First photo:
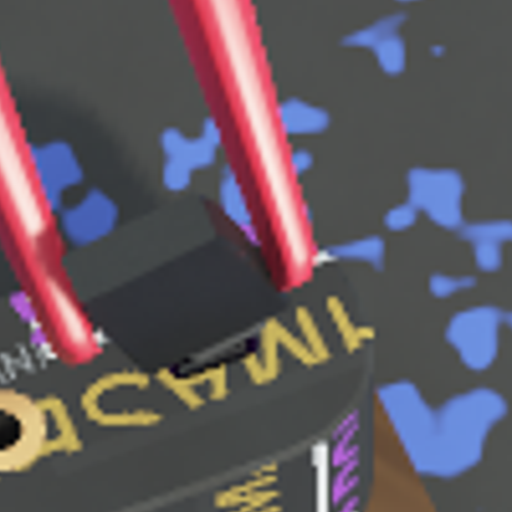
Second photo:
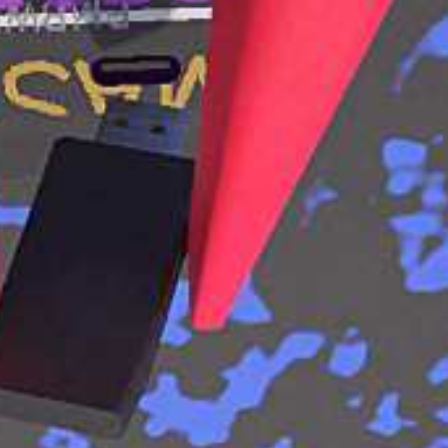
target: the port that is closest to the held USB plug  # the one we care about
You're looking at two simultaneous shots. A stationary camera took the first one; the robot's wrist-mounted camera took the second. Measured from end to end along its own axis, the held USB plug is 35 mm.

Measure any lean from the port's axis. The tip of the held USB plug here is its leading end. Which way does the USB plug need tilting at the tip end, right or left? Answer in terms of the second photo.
Left
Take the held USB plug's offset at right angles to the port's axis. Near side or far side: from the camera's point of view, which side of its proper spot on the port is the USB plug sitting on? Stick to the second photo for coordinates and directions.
Far side
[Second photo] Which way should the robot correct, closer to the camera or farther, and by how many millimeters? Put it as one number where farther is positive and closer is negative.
-1.3 mm
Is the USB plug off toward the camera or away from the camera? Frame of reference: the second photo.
away from the camera
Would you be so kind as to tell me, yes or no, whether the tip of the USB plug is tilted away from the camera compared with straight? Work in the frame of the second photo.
No
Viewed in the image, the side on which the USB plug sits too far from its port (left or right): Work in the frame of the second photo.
Right
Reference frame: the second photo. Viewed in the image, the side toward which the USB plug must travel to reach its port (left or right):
Left
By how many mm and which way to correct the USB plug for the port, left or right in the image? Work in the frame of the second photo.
1.0 mm left
